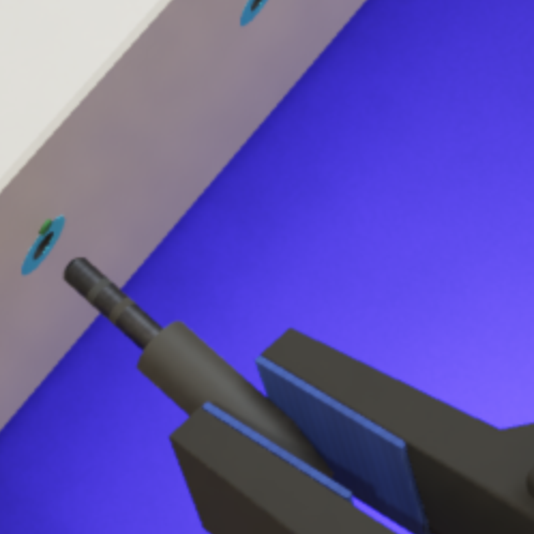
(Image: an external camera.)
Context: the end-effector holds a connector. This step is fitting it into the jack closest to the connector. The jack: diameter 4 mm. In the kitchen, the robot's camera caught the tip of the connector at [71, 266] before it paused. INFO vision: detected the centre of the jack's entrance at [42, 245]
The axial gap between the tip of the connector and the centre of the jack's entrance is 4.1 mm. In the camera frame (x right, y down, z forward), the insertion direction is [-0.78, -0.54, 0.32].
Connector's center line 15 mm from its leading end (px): [166, 351]
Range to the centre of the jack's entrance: 30.1 cm
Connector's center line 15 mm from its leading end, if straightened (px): [179, 341]
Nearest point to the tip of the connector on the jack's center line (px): [71, 265]
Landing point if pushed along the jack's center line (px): [42, 246]
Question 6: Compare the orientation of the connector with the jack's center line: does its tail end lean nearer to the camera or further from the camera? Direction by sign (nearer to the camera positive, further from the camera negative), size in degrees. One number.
6
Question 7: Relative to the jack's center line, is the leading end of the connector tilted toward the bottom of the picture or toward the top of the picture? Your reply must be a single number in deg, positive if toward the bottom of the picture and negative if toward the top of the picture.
-7
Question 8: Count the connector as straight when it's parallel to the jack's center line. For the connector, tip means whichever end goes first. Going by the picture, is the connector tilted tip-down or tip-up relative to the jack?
tip-up
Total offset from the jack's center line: 0.1 mm
